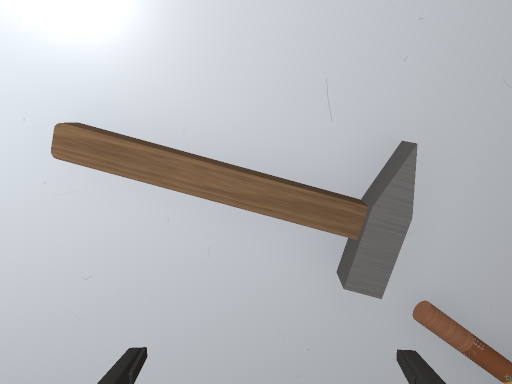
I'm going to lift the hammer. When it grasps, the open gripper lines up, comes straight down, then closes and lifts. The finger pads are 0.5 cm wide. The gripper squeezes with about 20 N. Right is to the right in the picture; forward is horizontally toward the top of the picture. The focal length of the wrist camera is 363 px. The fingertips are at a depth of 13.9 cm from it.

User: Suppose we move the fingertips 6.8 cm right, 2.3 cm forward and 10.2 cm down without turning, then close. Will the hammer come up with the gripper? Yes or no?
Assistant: Yes
